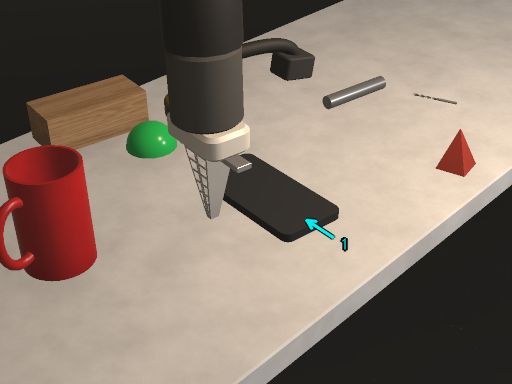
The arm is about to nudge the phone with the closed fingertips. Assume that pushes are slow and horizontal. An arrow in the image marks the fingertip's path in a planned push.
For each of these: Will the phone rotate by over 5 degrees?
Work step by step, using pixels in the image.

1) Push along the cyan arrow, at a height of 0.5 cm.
Center of mass: (266, 194)
Path: (332, 237) to (307, 220)
The line of the push goes through the center of mass.
That leaves almost no lever to turn it.
Answer: No
